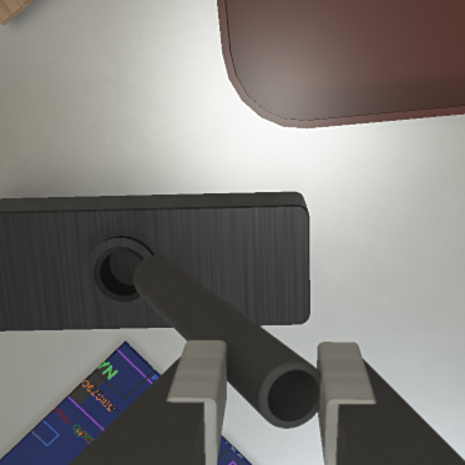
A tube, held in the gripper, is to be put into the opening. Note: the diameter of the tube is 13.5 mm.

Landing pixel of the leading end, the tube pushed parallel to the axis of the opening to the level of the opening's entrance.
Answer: (161, 270)

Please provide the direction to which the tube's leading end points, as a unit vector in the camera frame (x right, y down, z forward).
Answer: [-0.38, -0.35, 0.86]

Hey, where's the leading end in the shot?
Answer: (156, 278)

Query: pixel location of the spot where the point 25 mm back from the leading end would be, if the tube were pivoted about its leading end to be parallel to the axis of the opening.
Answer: (143, 297)

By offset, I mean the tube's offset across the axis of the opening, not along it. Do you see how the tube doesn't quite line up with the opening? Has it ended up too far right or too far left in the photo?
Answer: It's ended up too far right.

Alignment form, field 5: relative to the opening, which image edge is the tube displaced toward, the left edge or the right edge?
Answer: Right edge

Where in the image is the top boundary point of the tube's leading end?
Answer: (155, 255)

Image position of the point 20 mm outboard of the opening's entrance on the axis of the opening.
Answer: (109, 288)

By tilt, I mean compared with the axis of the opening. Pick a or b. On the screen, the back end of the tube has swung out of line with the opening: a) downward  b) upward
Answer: a

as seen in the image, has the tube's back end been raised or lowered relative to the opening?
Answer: it's been lowered.

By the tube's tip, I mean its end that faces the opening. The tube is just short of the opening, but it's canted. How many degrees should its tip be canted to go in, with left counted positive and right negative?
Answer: -22°

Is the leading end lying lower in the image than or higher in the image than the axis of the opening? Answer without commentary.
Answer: higher

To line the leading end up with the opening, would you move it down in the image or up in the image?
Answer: down

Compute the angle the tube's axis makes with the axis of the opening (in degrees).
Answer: 23
